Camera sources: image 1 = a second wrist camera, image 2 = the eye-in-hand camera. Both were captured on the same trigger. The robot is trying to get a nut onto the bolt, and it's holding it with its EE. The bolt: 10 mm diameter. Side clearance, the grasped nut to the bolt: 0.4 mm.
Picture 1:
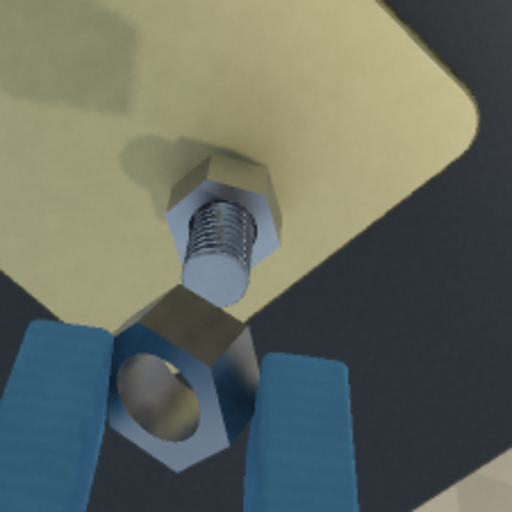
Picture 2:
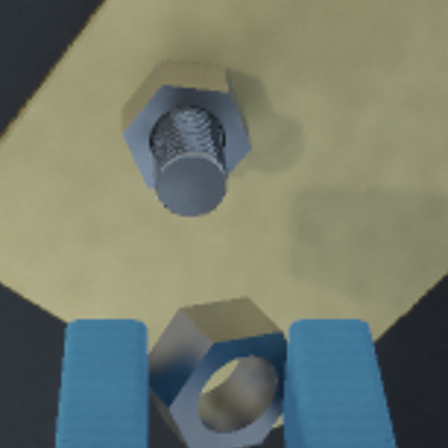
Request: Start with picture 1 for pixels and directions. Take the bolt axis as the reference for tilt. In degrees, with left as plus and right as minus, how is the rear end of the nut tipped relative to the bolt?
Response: +25°
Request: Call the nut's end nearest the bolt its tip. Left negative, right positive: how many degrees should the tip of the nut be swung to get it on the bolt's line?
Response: -25°
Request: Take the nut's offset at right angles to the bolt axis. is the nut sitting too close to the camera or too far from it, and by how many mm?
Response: too close to the camera, 9 mm
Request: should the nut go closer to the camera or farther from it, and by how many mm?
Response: farther from the camera, 9 mm
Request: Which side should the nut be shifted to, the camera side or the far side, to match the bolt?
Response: The far side, 9 mm.
